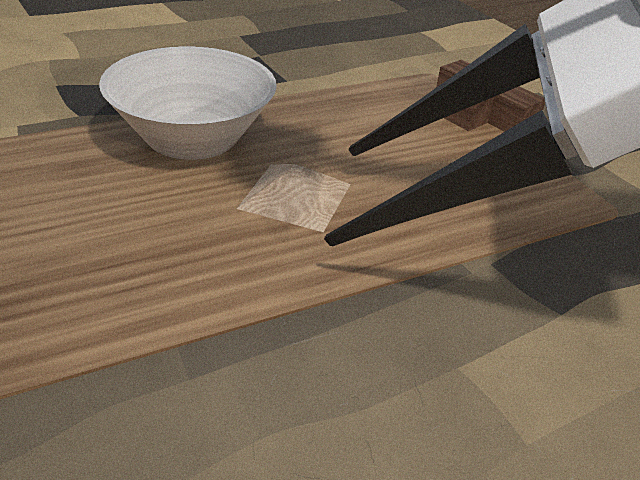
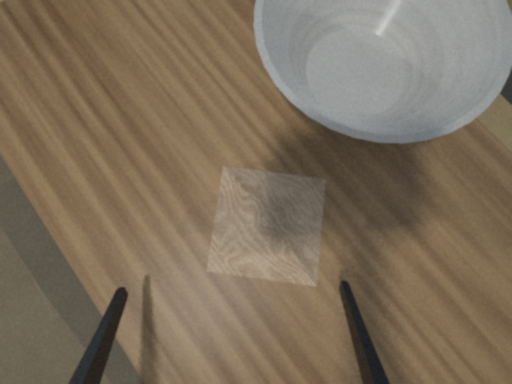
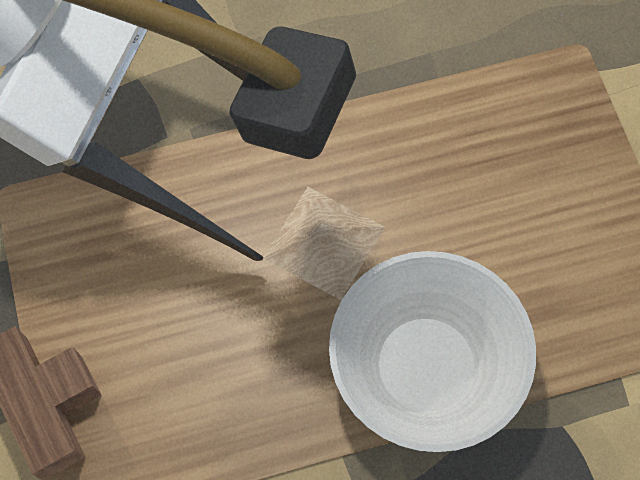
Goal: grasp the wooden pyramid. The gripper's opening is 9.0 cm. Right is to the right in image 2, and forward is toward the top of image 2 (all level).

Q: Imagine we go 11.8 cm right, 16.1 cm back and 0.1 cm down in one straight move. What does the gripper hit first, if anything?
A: Nothing
